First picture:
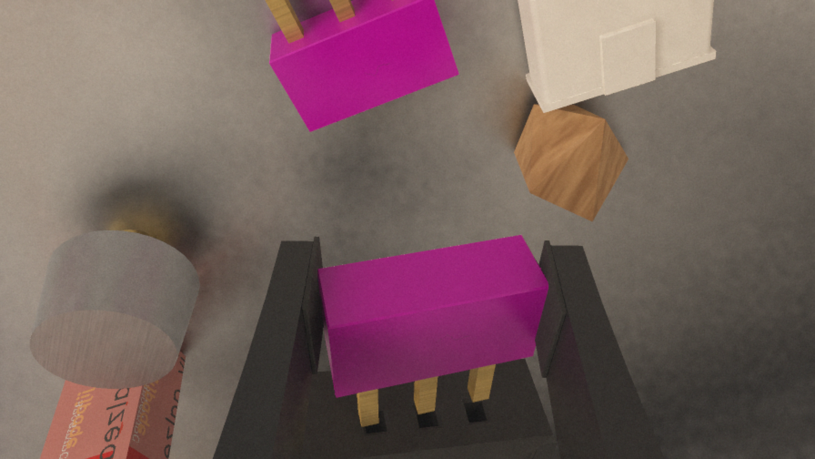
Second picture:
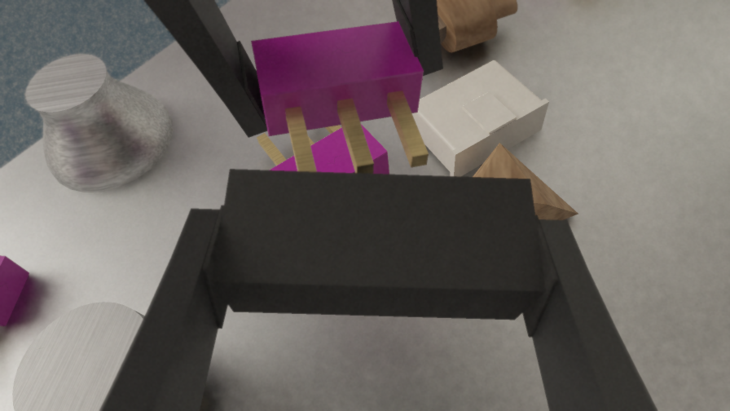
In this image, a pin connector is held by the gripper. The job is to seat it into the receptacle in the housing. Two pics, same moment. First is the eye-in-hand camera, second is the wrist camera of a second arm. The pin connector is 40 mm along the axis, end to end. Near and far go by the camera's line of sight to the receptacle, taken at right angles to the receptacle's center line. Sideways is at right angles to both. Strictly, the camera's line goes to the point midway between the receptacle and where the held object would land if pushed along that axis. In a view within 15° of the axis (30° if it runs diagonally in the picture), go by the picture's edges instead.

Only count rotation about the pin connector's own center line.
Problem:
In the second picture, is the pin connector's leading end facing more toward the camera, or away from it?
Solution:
toward
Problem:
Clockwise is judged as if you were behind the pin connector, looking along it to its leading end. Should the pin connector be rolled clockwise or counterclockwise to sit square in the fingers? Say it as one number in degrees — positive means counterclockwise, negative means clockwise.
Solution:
-15
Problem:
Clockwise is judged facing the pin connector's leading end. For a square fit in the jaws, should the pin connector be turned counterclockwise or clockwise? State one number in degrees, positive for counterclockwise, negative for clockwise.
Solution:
15
